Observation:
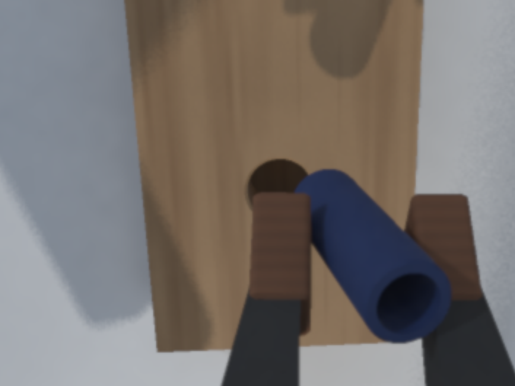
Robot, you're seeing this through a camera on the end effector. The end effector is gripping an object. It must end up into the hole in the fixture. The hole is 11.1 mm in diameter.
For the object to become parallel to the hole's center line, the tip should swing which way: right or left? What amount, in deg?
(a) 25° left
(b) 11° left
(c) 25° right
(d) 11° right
d
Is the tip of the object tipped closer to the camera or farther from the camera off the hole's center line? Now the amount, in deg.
closer, 3°
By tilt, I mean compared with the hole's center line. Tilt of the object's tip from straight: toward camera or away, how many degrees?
Toward, 3°
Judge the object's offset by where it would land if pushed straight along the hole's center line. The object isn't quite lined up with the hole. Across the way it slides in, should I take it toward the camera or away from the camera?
away
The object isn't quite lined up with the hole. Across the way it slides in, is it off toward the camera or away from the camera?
toward
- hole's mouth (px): [280, 191]
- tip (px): [326, 202]
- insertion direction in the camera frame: [-0.07, -0.36, 0.93]
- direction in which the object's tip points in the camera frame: [-0.26, -0.37, 0.89]
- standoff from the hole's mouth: 1.84 cm
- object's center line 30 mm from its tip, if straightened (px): [351, 294]
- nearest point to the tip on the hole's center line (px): [284, 231]
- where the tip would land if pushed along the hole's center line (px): [316, 165]
